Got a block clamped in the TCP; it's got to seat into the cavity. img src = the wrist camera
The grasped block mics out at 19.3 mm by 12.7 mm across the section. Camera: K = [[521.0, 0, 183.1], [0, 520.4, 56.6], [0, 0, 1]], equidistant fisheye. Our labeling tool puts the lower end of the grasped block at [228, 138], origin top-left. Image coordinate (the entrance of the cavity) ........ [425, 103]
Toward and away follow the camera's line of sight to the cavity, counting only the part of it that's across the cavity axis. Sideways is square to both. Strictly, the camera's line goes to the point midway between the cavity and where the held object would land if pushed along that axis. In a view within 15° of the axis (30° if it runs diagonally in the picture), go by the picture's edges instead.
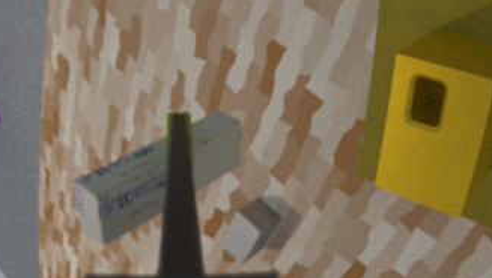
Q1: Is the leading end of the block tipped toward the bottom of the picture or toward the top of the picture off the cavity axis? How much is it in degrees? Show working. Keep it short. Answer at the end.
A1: Leading end at [228, 138]
50 mm back along its center line: [118, 197]
If it were straight, that would be at [118, 194]
The difference has a component of 3.1 px toward the bottom of the picture
At about 3.26 px/mm, that's 3.1 / 3.26 = 1.0 mm
Its tail end leans asin(1.0 / 50) = 1° that way, so its leading end points toward the top of the picture
=> 1° up
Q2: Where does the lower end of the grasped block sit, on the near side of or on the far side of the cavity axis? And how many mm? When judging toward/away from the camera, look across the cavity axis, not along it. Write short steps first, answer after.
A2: Leading end at [228, 138], cavity at [425, 103]
Gap along the axis ≈ 81.6 mm
Pushed straight in, it lands at [340, 76]
Its miss has a component of 55.8 px to the far side
Scale that way ≈ 1.87 px/mm
Offset = 55.8 / 1.87 = 29.8 mm
=> 29.8 mm to the far side
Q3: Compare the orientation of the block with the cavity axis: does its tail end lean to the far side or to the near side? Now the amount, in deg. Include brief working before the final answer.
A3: If it were straight, the block would be seen about 48° from end-on
It's seen about 49° from end-on
Its tail end leans 49 - 48 = 1° to the far side, so its leading end points to the near side
=> 1° to the far side
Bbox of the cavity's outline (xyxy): [407, 76, 445, 130]
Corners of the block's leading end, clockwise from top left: [215, 109], [242, 120], [241, 167], [215, 154]
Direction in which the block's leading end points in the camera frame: [0.72, -0.27, 0.64]
